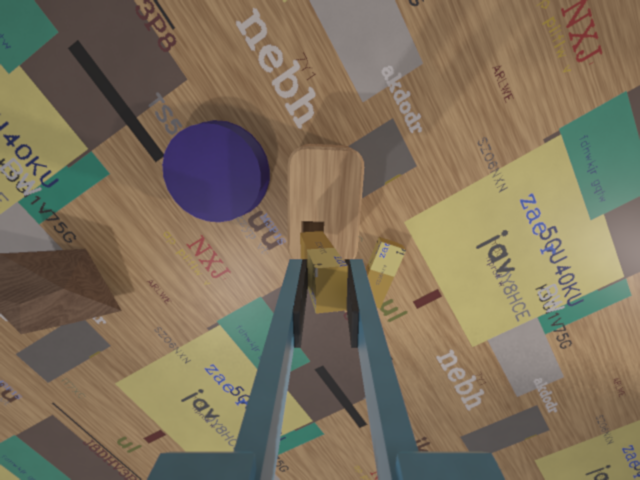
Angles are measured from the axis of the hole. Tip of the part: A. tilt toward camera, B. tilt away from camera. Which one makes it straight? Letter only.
A

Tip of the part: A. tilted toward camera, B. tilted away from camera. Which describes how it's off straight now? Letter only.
B

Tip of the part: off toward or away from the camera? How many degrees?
Away, 4°

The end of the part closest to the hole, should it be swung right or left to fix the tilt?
It should be swung right.
